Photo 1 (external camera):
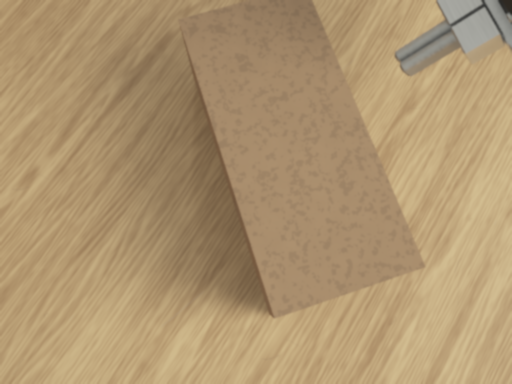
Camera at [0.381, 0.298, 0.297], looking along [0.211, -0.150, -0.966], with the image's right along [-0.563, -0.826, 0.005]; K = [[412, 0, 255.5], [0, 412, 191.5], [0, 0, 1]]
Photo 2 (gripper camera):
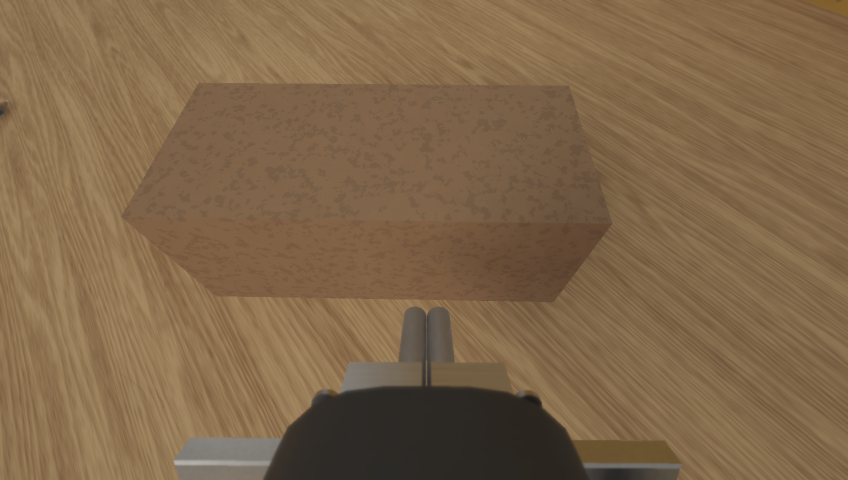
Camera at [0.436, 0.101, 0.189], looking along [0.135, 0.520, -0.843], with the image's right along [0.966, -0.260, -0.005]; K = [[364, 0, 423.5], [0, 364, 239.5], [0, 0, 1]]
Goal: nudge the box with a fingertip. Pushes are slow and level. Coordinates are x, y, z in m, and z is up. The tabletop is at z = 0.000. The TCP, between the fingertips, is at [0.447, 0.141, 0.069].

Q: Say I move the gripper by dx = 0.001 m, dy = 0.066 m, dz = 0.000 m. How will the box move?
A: It slides along with almost no turn.

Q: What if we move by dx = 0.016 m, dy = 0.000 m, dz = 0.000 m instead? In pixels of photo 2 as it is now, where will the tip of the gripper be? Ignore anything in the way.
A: [472, 315]

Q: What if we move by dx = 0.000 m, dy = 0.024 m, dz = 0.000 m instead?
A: [410, 267]

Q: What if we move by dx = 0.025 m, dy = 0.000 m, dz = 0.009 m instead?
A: [500, 299]
